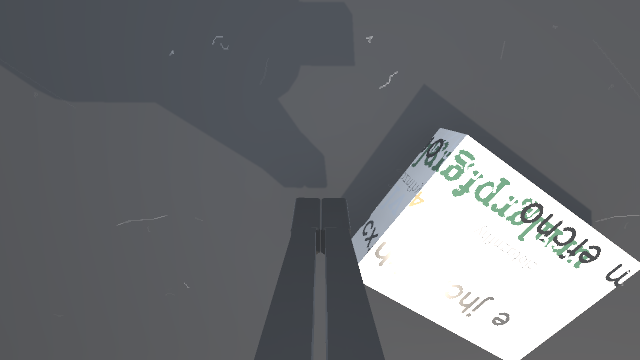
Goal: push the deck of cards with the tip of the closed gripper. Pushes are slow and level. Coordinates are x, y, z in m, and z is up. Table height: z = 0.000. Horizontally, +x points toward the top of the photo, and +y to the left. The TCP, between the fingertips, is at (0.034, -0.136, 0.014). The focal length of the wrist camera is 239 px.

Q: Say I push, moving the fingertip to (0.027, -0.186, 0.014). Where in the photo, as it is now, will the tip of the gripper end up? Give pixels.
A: (446, 226)

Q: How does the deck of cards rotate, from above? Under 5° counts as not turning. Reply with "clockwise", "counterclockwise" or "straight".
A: clockwise
